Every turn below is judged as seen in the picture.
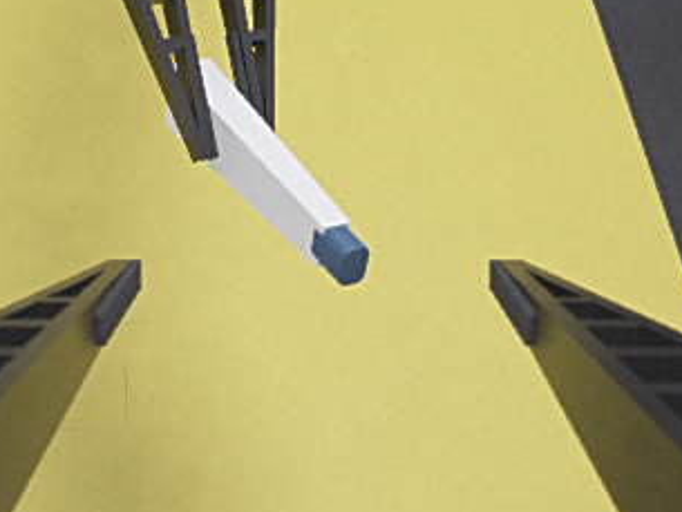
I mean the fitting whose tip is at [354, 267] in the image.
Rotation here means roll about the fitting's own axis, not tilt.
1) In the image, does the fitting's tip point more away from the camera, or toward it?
Toward
